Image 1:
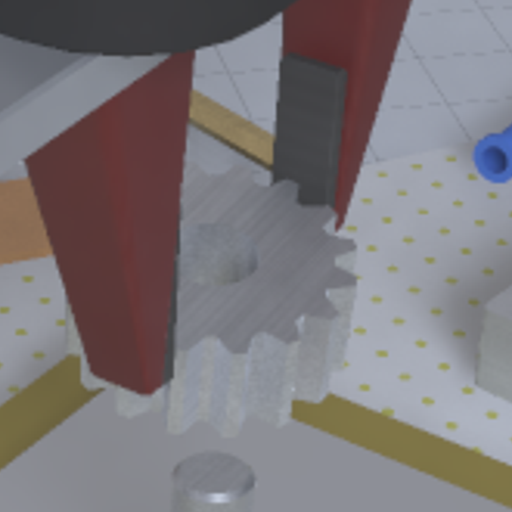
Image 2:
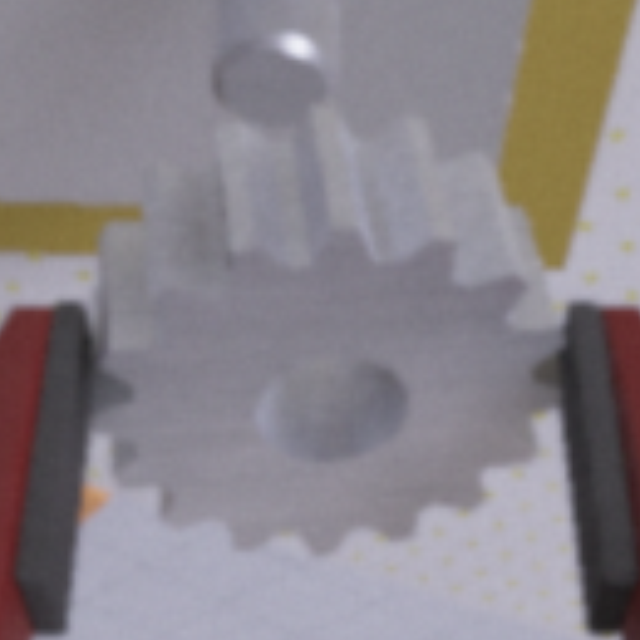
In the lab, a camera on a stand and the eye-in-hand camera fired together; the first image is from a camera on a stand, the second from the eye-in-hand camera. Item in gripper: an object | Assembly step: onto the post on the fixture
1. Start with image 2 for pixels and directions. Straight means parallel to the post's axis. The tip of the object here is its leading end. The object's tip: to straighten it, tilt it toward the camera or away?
Toward, by 7°.
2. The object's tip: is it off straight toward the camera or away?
Away, by 7°.
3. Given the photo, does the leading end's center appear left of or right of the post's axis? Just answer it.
right
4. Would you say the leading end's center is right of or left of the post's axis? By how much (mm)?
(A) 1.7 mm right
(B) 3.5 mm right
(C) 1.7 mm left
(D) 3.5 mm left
B
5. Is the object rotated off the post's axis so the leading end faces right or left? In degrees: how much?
6° left
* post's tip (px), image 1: (213, 472)
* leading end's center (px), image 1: (205, 338)
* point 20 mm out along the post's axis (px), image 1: (219, 342)
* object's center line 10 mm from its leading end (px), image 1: (210, 274)
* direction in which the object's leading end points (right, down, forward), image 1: [-0.05, 0.63, 0.78]
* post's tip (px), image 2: (274, 90)
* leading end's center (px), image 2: (313, 287)
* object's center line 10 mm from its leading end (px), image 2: (328, 379)
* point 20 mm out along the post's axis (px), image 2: (268, 262)
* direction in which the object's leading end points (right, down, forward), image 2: [-0.12, -0.73, 0.68]
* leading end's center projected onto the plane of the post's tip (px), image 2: (314, 90)
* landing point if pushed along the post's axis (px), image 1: (199, 485)
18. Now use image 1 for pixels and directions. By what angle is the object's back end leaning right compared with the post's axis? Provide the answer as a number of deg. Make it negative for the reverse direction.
+2
